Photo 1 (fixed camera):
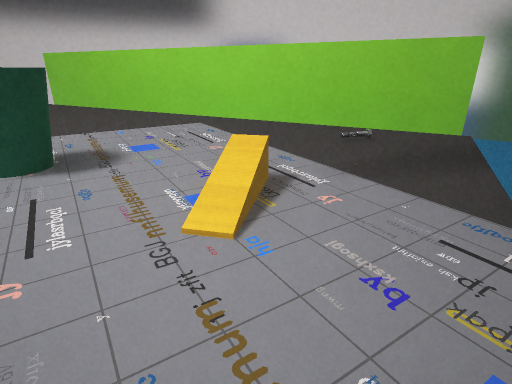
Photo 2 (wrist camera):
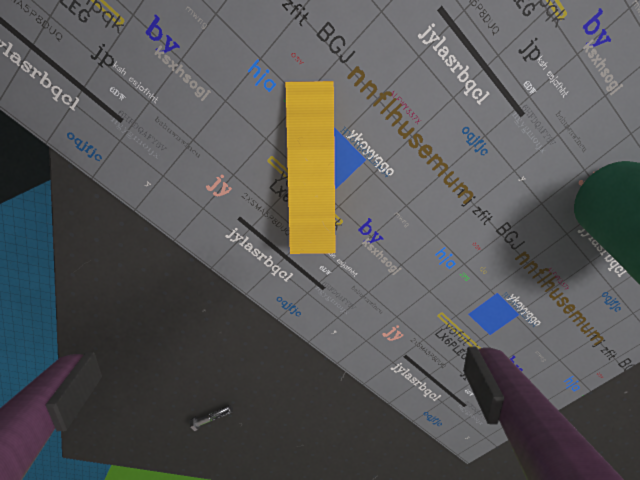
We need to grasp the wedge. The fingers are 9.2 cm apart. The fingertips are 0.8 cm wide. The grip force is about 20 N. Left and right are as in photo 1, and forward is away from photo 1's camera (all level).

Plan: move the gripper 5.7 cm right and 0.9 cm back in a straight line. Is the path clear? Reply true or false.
true
